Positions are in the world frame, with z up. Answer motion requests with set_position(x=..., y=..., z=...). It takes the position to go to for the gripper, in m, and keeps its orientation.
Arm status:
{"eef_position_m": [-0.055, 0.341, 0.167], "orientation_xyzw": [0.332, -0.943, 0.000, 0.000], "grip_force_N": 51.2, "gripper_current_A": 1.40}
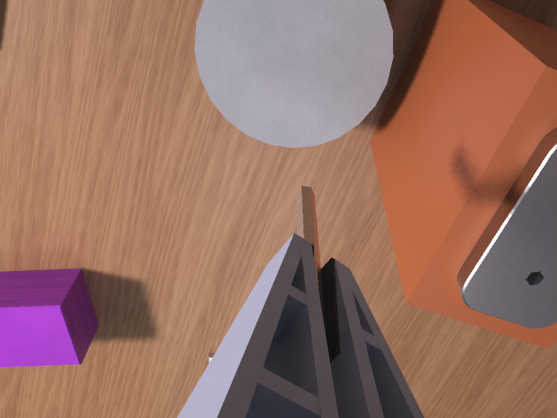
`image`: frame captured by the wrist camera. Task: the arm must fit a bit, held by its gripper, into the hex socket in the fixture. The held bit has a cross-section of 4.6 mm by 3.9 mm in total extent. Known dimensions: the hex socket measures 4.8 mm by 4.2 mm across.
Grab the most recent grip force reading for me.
51.2 N

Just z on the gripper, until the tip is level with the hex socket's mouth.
set_position(x=-0.055, y=0.341, z=0.164)
